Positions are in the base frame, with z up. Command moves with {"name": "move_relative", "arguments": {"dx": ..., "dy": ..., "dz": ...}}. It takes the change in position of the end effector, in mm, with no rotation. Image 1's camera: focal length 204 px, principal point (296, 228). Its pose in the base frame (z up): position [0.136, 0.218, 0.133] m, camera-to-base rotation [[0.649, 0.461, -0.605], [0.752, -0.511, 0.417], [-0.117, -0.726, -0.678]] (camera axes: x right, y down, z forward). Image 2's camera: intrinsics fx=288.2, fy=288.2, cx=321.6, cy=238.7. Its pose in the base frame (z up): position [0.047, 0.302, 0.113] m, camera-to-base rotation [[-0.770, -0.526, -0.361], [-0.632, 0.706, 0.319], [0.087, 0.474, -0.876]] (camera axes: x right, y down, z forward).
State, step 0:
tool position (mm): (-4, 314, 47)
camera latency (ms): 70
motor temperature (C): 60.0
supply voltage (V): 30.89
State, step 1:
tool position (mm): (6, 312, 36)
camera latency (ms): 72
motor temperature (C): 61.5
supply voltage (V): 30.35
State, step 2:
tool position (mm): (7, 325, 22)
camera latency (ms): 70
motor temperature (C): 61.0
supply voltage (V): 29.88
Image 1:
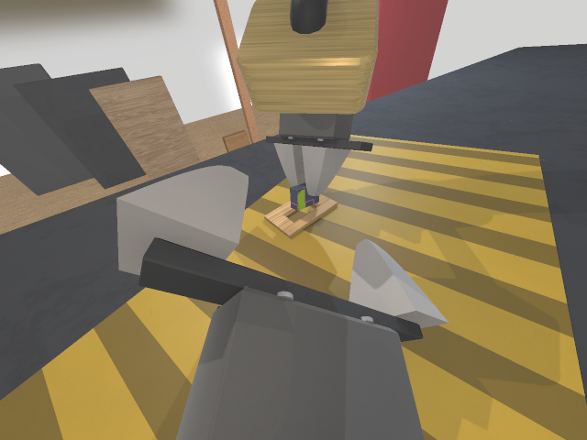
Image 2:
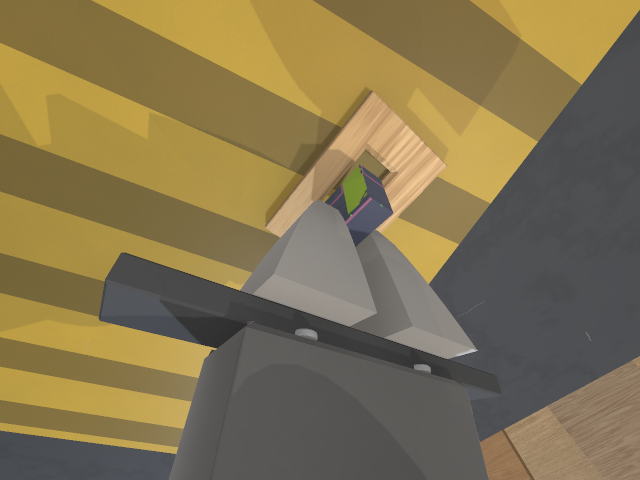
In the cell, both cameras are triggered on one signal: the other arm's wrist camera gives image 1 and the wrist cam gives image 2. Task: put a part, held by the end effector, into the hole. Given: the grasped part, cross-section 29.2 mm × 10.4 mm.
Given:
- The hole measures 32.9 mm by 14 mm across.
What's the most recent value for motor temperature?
61.0 C
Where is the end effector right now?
(7, 325, 22)
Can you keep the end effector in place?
{"name": "move_relative", "arguments": {"dx": 0, "dy": 0, "dz": 0}}
